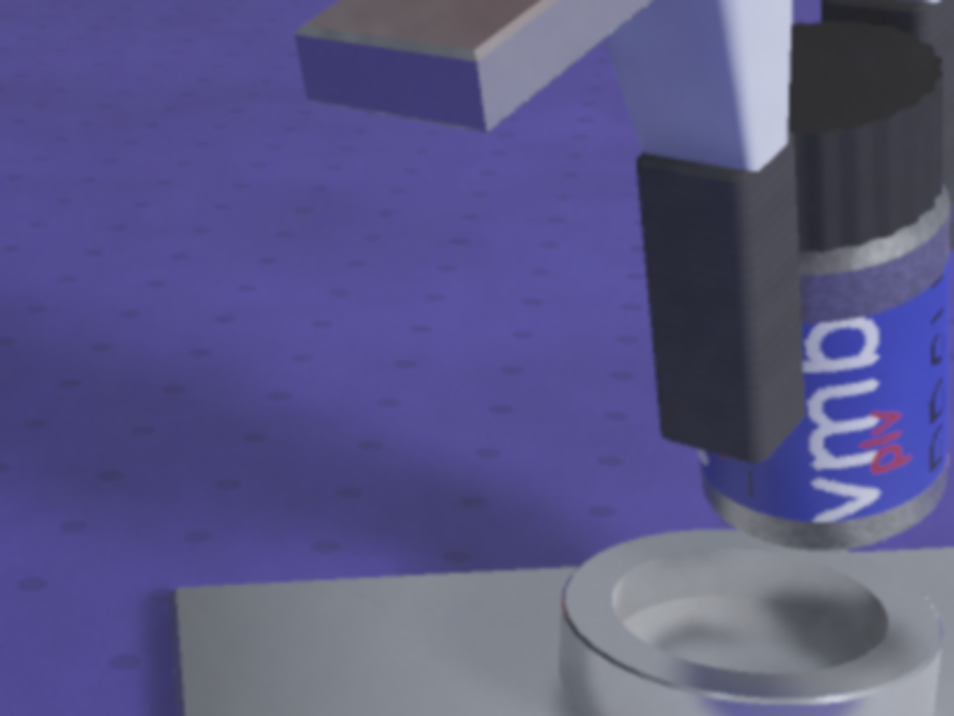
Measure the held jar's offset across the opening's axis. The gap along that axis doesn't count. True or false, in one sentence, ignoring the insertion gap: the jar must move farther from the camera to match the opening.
False, it must not move farther from the camera.
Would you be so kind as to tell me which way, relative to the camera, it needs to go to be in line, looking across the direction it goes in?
Toward the camera
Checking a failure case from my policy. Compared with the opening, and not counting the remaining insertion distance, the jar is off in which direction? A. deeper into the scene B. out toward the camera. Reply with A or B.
A
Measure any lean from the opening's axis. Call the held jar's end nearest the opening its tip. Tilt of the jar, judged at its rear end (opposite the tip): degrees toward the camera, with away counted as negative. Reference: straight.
14.1°
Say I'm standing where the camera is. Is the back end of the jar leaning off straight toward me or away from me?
Toward
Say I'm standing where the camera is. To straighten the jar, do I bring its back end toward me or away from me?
Away
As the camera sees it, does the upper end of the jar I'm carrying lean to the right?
No
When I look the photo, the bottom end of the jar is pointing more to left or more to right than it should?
right
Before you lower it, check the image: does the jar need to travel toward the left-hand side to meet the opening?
Yes
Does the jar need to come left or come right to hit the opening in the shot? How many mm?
Left, 6.3 mm
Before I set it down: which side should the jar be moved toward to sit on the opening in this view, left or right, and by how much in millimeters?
Left, 6.3 millimeters
